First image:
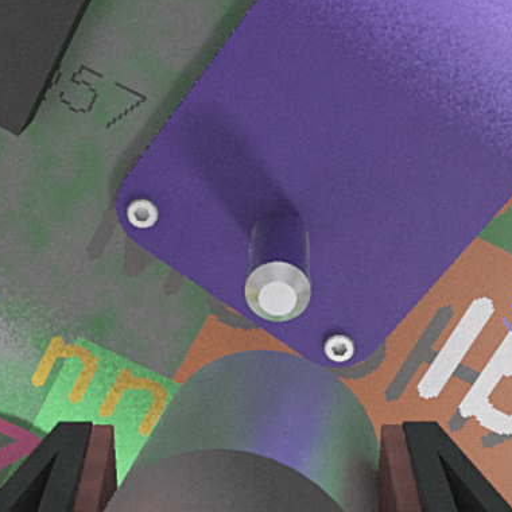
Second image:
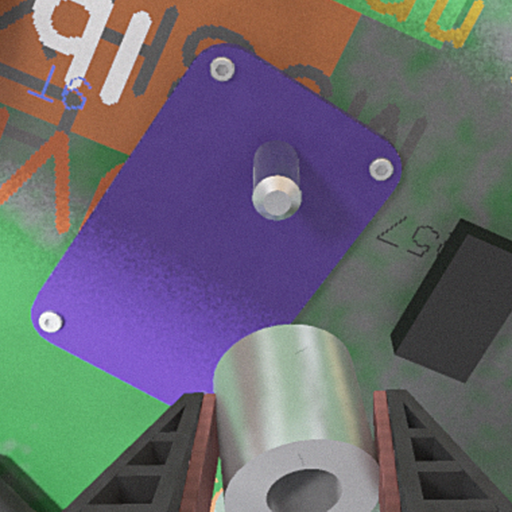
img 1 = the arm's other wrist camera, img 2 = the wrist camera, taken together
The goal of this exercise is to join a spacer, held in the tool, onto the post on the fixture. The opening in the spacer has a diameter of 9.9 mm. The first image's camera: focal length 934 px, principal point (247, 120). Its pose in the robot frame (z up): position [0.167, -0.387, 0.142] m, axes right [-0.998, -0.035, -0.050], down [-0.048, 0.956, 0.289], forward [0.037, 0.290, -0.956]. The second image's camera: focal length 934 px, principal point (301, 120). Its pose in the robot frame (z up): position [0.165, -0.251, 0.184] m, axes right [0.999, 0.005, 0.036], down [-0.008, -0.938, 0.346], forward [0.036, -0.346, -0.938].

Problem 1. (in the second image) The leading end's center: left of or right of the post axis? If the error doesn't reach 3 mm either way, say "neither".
neither
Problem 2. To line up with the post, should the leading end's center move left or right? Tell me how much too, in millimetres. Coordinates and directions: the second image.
Left, 0.2 mm
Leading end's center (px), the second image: (283, 375)
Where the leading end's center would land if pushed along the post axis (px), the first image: (277, 252)
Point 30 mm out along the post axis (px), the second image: (279, 284)
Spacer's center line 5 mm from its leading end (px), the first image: (259, 484)
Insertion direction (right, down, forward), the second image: [-0.04, -0.35, 0.94]
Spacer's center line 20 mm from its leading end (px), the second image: (303, 491)
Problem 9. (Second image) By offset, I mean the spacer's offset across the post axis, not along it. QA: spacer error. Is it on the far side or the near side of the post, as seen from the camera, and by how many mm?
Far side, 6.9 mm
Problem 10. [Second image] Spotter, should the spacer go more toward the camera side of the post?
Yes
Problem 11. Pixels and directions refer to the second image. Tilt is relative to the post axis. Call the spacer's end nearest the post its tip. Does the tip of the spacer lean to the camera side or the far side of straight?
It leans to the camera side, by 11°.
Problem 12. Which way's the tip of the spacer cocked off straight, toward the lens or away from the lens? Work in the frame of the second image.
Toward
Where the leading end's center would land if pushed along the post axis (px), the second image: (279, 235)
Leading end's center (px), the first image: (267, 457)
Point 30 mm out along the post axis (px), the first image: (272, 429)
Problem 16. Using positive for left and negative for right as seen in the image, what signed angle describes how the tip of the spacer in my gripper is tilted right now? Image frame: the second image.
6°
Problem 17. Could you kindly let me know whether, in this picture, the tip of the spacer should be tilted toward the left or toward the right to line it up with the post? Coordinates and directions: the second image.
The tip should be tilted toward the right.
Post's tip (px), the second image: (277, 202)
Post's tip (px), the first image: (277, 298)
